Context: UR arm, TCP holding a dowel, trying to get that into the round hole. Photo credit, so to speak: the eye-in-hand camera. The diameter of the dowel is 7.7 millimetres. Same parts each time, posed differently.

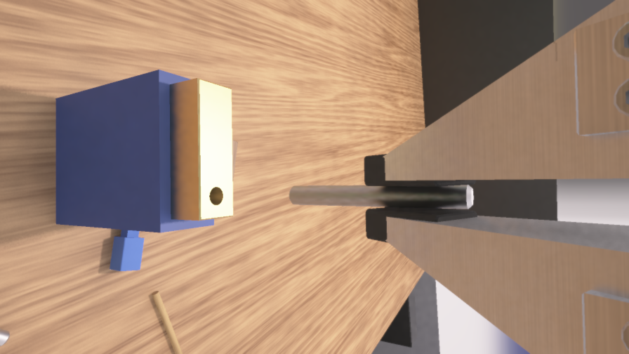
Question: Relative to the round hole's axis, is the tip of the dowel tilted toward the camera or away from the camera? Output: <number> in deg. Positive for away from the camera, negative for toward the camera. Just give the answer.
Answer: 0
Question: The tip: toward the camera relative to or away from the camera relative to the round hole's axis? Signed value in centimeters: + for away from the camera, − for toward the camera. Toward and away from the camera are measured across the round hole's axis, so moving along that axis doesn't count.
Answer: 0.2
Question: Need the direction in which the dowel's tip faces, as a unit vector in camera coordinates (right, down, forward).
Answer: [-0.86, 0.02, 0.50]
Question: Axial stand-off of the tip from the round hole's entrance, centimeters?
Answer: 4.0 cm

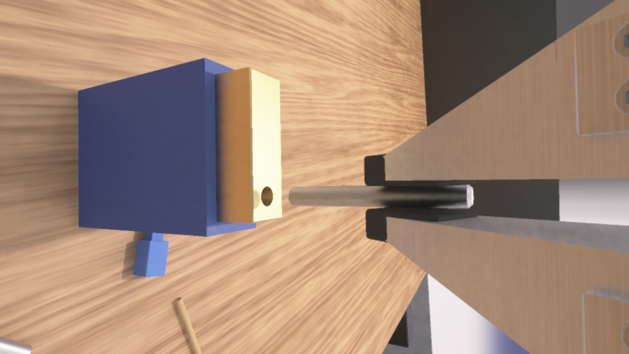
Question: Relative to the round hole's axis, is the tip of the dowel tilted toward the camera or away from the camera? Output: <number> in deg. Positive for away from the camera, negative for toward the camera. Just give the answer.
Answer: 0
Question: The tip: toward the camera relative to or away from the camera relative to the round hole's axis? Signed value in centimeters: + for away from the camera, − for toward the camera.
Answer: 0.0
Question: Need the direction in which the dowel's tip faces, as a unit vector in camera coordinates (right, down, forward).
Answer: [-0.87, 0.03, 0.49]
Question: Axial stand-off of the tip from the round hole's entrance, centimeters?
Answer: 1.2 cm

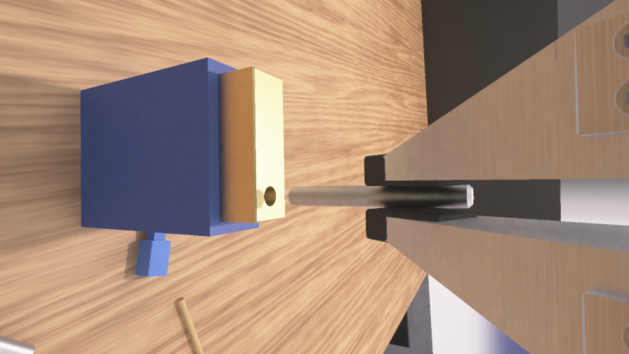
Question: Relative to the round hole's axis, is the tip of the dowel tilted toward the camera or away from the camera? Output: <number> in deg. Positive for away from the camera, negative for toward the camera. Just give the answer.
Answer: 0
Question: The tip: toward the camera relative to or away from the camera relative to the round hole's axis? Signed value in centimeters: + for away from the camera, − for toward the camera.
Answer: 0.0
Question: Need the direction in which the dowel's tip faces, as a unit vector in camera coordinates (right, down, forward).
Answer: [-0.87, 0.03, 0.49]
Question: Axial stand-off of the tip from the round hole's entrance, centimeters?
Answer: 1.0 cm

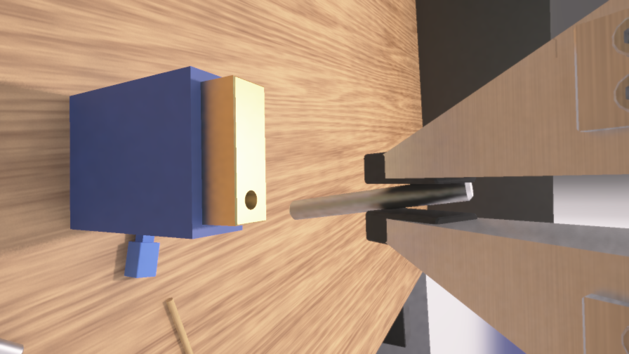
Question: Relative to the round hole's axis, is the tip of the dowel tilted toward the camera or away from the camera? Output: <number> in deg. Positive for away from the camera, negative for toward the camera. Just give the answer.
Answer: 1
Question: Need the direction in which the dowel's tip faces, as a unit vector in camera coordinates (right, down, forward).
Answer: [-0.86, 0.15, 0.49]
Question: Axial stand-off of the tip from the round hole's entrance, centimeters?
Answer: 2.1 cm

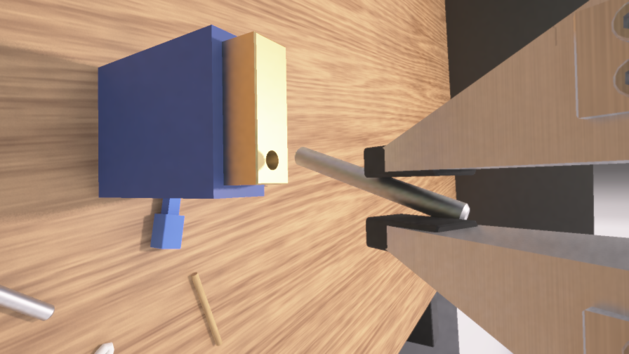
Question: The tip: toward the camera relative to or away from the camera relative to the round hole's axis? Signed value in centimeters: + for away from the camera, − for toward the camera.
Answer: 0.1
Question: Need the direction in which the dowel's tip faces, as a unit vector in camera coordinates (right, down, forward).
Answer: [-0.80, -0.32, 0.51]
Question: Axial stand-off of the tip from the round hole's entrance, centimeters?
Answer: 1.3 cm

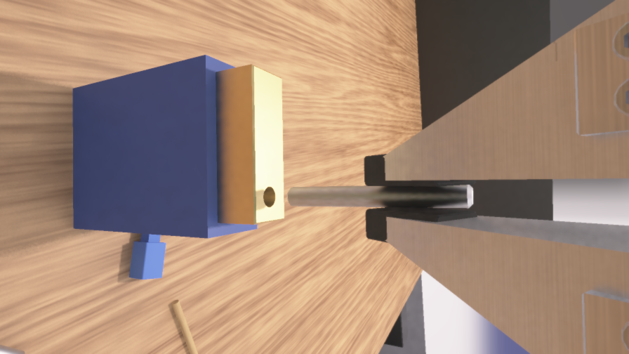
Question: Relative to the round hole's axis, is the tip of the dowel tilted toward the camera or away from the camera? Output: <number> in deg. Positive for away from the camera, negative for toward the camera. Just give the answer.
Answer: 0
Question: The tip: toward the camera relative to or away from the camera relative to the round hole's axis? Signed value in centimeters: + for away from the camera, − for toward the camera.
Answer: 0.2
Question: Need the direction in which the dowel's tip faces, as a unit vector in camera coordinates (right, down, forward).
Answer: [-0.88, 0.03, 0.47]
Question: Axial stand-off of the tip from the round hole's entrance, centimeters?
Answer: 0.9 cm

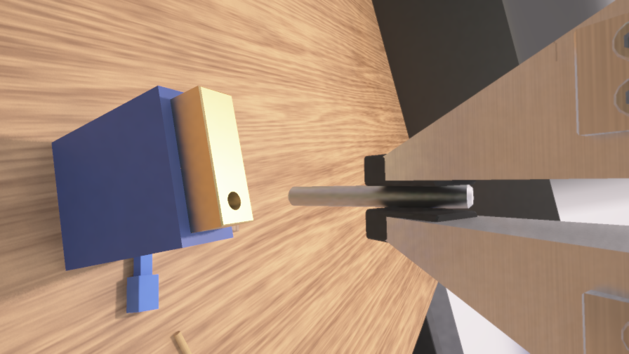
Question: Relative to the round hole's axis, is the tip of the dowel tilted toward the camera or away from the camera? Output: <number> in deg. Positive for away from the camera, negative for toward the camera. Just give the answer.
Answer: 2
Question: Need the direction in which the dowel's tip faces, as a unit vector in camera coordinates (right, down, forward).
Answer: [-0.87, 0.03, 0.49]
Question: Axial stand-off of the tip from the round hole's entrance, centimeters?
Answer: 2.9 cm

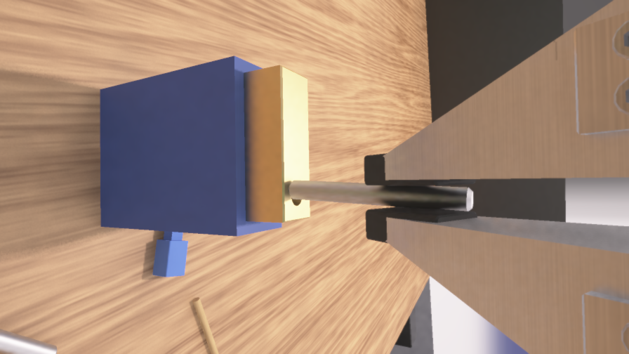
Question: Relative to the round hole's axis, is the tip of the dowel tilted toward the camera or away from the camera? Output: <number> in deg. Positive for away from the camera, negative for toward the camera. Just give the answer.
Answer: 1
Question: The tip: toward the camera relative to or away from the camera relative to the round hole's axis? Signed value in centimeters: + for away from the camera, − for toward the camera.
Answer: -0.4
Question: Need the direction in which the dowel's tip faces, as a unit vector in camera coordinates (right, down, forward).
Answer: [-0.87, -0.03, 0.50]
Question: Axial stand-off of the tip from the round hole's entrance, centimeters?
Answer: 0.0 cm
